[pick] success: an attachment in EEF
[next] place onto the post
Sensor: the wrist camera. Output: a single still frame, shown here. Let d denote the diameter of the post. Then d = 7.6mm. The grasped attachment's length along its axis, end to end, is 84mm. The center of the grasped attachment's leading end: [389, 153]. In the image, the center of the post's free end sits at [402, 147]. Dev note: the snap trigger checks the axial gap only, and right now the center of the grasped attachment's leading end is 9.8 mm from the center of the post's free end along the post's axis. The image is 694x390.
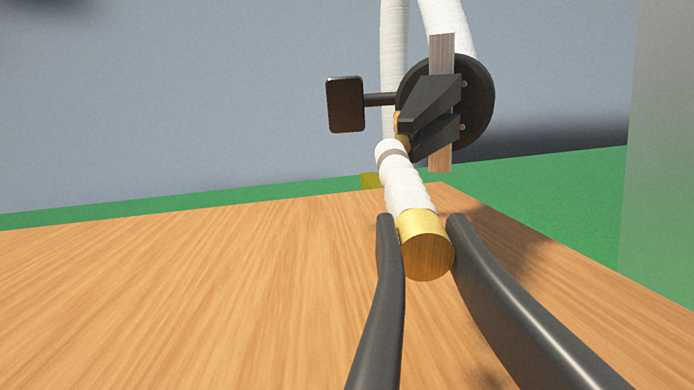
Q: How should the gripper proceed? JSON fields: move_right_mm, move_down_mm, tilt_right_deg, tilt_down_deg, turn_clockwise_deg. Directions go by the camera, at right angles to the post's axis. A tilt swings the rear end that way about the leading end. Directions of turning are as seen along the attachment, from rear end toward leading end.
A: {"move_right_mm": 6.1, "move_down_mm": -0.7, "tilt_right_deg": -7, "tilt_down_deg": -6, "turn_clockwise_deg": 0}
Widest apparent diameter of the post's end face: 16 px
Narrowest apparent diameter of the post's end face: 15 px
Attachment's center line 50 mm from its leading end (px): [405, 199]
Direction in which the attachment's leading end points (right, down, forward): [0.00, -0.42, 0.91]
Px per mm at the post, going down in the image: 2.1
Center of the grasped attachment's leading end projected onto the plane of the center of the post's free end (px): [389, 148]
